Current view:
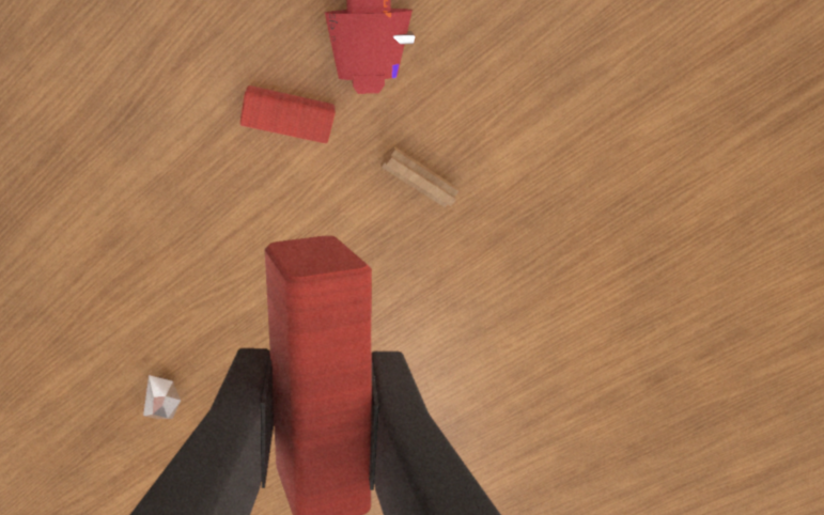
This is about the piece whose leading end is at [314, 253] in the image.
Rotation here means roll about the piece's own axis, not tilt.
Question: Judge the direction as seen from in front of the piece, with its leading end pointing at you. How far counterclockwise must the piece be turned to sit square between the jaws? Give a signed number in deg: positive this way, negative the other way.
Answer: -18.5

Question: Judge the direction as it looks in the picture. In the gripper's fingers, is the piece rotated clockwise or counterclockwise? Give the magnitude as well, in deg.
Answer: 18.5° counterclockwise

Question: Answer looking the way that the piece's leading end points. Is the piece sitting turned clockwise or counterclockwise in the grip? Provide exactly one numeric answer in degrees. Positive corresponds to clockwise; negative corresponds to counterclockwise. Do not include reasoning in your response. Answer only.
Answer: 18.5

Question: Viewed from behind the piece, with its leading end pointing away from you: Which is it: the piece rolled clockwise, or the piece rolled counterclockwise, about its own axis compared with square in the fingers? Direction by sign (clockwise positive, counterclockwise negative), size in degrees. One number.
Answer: 18.5
